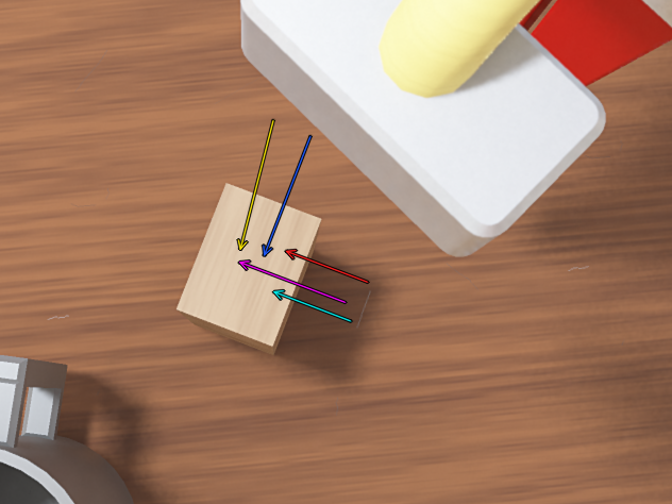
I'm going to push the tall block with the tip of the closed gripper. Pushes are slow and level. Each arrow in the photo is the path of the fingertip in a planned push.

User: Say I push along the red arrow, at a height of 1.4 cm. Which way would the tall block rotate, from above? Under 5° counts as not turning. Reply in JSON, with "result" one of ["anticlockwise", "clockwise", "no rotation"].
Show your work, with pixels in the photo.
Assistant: The push goes from (367, 282) to (286, 251).
In the photo, it goes mostly left.
The center of mass is at (252, 276). Projected to the push's height, it's at (253, 283).
The push's line passes above the center of mass.
Pushing left, above the center of mass, turns it counterclockwise.
Answer: {"result": "anticlockwise"}
